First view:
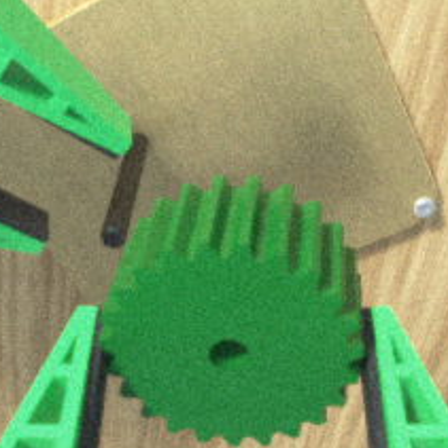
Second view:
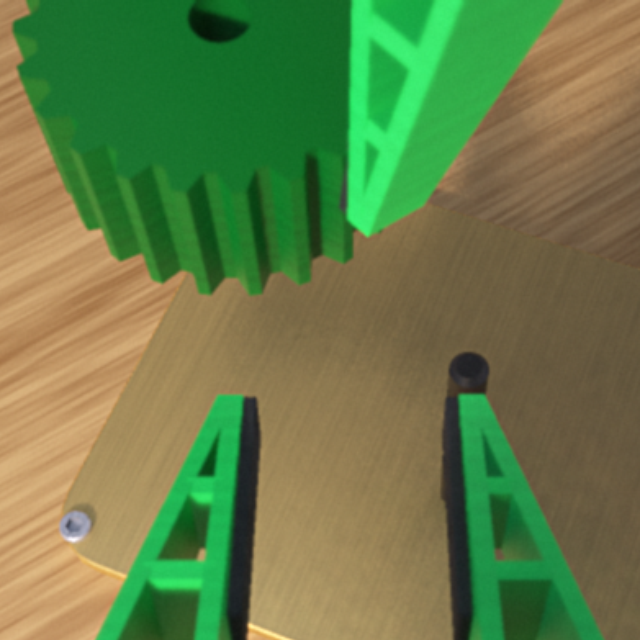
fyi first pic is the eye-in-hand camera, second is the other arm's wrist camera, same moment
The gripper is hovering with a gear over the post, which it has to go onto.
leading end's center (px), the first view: (241, 281)
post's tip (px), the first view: (112, 240)
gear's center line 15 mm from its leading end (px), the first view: (233, 329)
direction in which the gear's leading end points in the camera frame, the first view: [0.09, -0.64, 0.77]
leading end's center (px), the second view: (238, 139)
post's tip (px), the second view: (469, 366)
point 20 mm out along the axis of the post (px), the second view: (477, 297)
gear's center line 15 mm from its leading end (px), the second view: (226, 61)
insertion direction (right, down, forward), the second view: [0.04, 0.40, 0.91]
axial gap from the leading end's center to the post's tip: 35.7 mm
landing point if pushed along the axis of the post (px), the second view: (268, 286)
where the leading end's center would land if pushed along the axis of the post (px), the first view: (244, 190)

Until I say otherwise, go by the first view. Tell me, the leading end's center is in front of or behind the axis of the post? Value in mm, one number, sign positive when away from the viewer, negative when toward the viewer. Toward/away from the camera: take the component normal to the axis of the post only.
-19.5

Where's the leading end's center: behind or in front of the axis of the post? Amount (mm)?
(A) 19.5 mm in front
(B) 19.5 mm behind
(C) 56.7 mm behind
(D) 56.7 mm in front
A

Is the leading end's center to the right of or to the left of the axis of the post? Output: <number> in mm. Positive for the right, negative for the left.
28.4

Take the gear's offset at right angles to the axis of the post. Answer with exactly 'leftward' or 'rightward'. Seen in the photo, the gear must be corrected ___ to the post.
leftward

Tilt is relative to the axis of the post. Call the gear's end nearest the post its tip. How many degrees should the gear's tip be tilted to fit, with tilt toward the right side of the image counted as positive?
-4°

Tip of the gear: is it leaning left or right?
Right.
